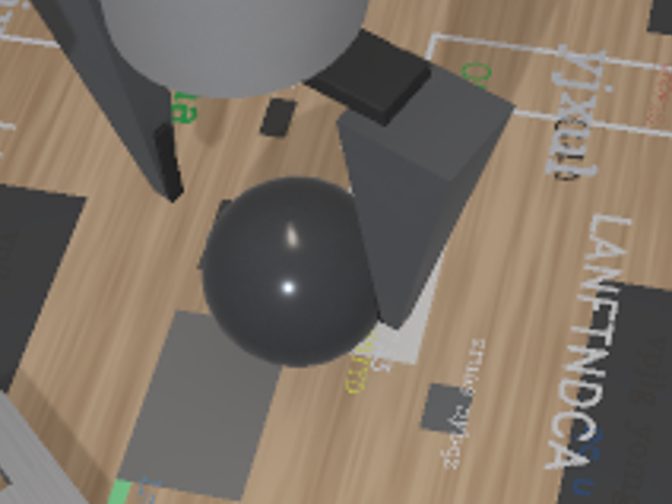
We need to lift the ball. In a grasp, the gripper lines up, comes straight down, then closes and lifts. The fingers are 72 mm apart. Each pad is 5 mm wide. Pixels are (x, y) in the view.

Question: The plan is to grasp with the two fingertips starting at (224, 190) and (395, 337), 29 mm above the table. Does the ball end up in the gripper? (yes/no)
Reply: yes
